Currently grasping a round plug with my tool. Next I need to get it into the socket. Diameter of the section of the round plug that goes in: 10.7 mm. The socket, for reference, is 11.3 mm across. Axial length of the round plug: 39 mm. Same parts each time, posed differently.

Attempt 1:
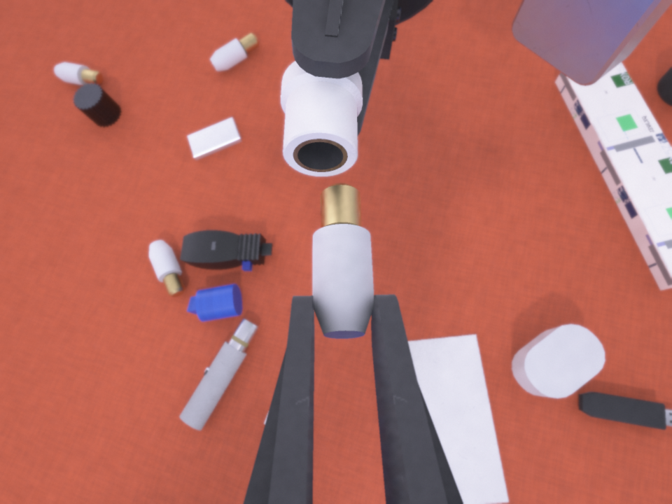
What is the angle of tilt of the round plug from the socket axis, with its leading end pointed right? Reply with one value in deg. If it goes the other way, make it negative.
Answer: -1
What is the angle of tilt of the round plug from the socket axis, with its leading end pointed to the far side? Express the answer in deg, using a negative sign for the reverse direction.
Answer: 0
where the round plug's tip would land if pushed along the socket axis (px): [340, 183]
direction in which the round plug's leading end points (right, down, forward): [-0.02, -0.92, 0.39]

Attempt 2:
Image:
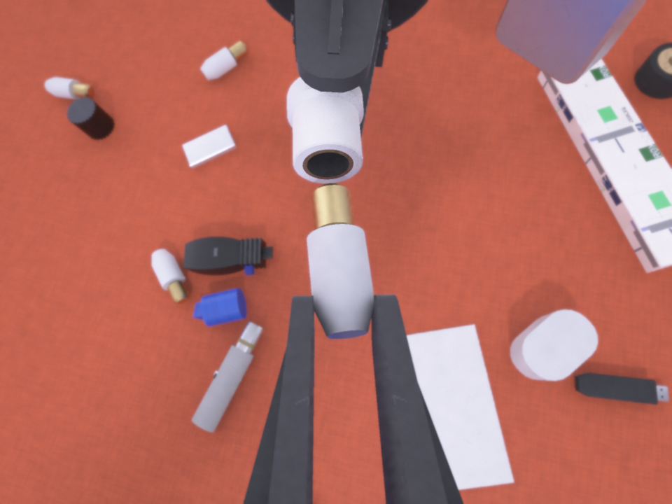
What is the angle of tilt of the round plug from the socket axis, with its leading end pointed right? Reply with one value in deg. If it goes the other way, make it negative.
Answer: -3
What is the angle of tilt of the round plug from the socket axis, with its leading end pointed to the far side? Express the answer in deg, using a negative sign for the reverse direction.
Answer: 0
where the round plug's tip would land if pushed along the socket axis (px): [329, 175]
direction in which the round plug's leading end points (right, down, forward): [-0.11, -0.92, 0.38]
